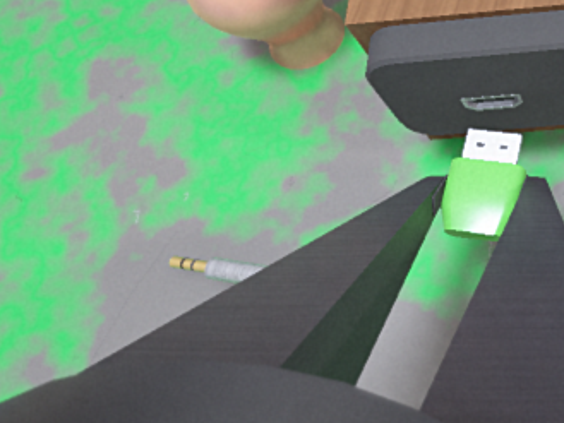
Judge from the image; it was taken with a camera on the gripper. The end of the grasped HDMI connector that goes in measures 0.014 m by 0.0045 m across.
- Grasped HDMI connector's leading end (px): (496, 135)
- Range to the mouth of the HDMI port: 19.2 cm
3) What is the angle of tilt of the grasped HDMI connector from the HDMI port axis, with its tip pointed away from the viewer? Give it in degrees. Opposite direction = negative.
-5
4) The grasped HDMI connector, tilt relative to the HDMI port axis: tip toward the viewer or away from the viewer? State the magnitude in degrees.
Toward, 5 degrees
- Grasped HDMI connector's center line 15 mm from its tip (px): (485, 187)
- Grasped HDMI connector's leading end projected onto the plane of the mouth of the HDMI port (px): (497, 102)
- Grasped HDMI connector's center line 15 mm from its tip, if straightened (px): (494, 186)
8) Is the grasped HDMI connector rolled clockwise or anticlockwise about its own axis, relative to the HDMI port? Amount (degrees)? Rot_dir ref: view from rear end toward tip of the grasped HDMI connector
Clockwise, 5 degrees
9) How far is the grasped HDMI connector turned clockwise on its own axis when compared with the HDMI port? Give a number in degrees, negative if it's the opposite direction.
+5
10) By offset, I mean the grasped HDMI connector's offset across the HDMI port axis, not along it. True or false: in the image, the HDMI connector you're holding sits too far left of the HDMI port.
False
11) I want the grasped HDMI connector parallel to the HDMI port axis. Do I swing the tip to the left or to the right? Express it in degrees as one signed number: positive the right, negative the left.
-9
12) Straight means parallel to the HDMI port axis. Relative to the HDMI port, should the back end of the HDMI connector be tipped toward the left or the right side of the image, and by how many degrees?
Toward the right side, 9 degrees
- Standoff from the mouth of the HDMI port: 10 mm
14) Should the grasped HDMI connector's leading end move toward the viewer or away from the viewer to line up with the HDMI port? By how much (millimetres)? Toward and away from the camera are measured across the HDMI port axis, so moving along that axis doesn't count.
0 mm
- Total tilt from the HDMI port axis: 10 degrees
